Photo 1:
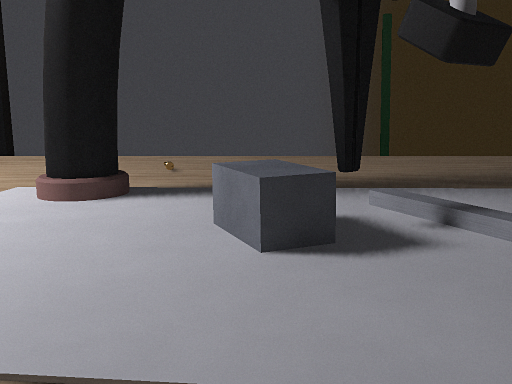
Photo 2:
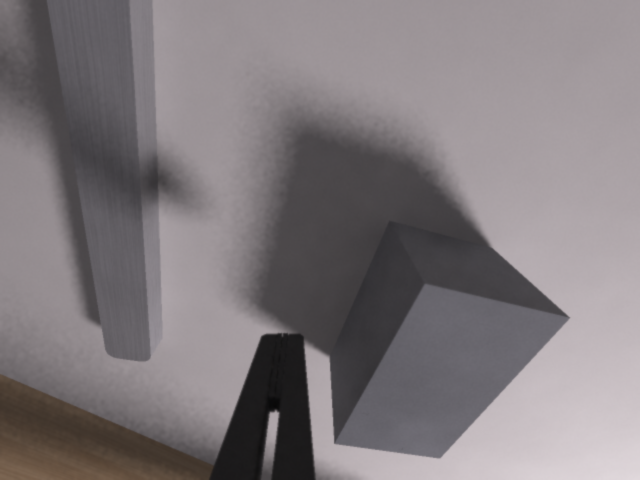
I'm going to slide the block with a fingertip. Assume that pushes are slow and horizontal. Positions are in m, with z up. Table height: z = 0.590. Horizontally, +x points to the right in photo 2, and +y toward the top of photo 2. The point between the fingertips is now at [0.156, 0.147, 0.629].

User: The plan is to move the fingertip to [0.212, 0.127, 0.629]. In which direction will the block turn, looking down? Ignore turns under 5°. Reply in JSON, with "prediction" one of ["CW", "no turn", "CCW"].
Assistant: {"prediction": "no turn"}

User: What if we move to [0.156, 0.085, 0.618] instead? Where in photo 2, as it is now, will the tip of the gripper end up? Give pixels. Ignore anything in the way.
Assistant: [293, 412]

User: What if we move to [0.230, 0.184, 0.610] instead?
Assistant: [487, 224]

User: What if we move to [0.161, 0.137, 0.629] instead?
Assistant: [297, 359]

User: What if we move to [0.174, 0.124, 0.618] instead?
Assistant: [330, 358]
